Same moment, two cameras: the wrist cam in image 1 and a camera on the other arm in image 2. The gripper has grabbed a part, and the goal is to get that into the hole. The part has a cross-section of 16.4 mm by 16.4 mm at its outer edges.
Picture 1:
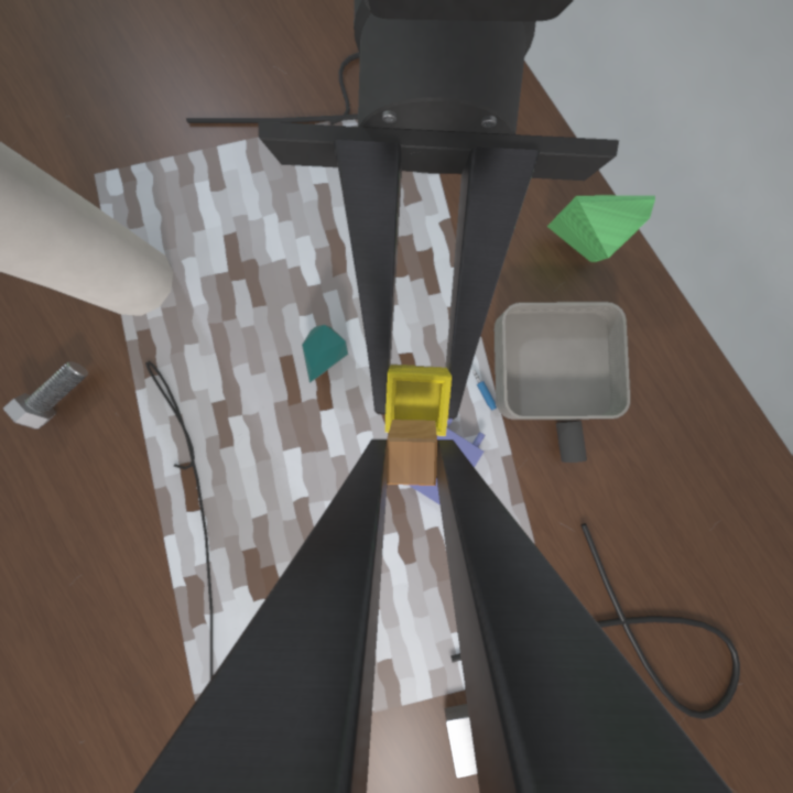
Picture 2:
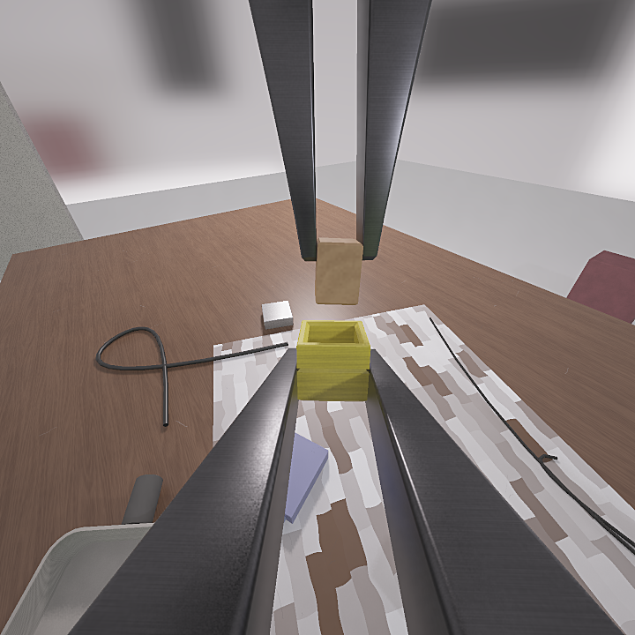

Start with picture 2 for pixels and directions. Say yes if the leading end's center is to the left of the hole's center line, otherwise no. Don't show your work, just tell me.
No
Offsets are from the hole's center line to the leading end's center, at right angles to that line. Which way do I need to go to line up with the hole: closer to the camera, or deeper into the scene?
Closer to the camera.
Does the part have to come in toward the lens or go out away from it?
in
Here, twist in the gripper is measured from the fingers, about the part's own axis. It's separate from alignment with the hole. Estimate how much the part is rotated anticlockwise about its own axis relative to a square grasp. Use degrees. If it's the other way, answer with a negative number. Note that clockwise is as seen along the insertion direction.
-0.1
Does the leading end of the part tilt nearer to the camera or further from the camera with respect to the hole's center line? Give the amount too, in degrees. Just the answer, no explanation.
1.6° further
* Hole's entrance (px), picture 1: (417, 405)
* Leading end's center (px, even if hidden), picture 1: (413, 439)
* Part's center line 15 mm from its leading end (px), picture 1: (412, 453)
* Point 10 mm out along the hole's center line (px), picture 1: (418, 411)
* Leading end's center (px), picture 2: (334, 299)
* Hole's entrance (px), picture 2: (332, 331)
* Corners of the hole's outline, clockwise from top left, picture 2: (309, 322), (354, 323), (359, 341), (306, 341)
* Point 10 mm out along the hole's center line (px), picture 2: (333, 306)
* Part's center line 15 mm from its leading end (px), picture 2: (337, 262)
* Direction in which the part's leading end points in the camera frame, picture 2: [-0.04, 0.93, 0.36]
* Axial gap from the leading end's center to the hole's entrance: 10 mm
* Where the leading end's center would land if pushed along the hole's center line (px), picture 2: (334, 321)
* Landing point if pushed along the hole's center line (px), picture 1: (413, 431)
